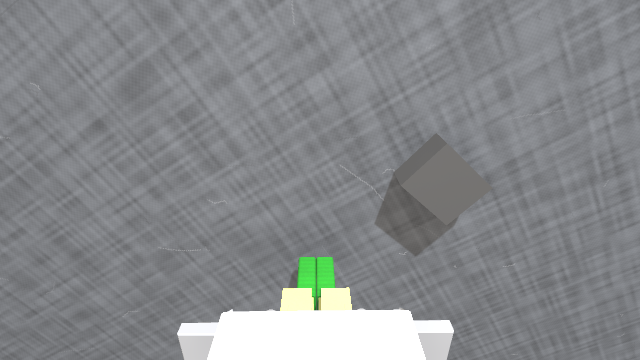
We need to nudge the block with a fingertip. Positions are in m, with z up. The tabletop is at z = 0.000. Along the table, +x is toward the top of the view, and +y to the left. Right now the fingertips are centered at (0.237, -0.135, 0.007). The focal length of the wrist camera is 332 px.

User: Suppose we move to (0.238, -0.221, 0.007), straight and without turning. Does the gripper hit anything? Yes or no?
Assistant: No

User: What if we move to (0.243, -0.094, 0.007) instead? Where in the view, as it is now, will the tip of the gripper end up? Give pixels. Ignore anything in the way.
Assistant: (238, 258)
